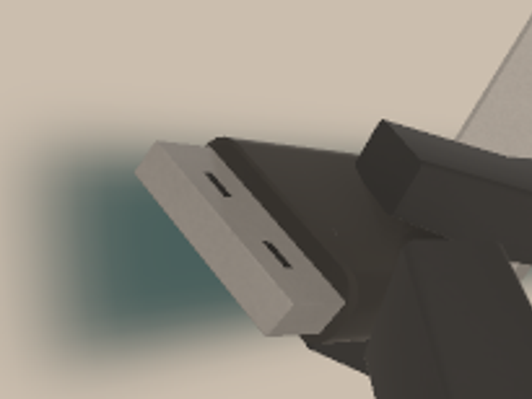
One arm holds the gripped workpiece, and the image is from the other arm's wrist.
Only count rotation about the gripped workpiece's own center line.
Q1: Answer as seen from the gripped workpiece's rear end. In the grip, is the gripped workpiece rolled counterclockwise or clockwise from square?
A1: Counterclockwise

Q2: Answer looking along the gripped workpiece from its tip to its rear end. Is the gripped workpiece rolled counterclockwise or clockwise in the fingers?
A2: Clockwise

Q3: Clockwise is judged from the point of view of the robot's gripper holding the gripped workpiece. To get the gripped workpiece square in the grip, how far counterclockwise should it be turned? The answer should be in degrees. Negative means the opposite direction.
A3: -10
